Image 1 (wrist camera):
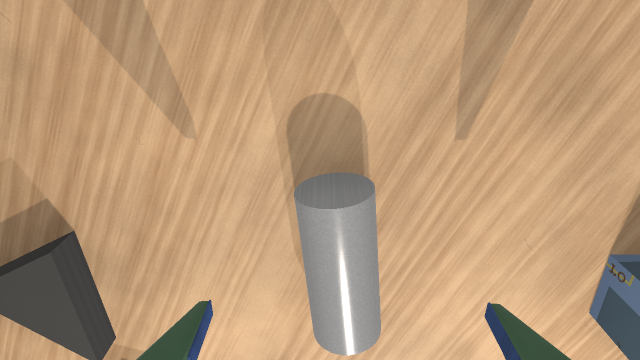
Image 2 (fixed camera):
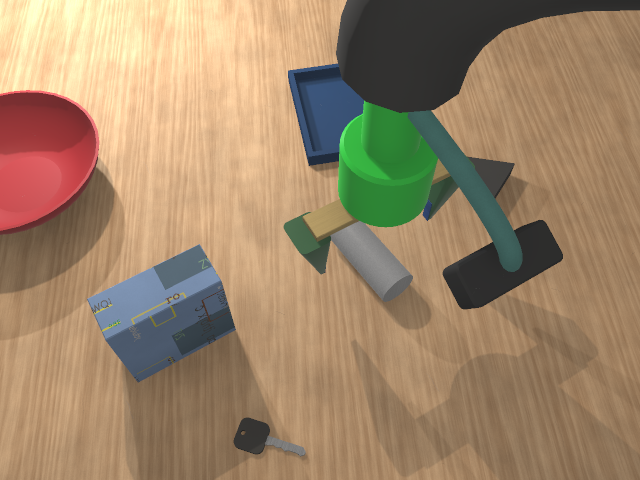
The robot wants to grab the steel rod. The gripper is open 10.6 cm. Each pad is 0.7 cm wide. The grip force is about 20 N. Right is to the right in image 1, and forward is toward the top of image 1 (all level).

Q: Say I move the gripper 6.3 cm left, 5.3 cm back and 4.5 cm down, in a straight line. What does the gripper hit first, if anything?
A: The steel rod

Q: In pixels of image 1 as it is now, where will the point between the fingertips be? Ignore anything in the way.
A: (227, 322)
